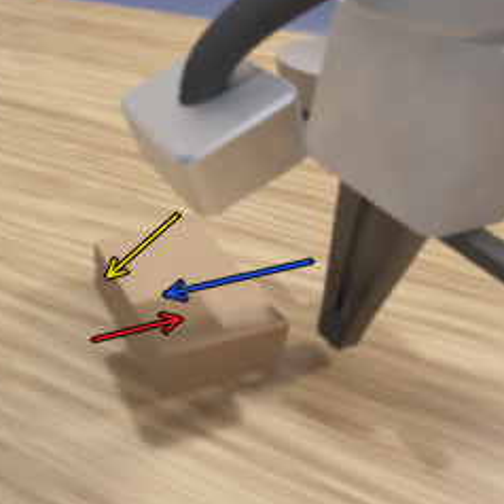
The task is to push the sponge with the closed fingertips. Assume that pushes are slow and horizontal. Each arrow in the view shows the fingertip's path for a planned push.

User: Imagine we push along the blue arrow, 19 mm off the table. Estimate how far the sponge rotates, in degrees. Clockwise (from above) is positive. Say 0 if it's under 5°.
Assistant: 0
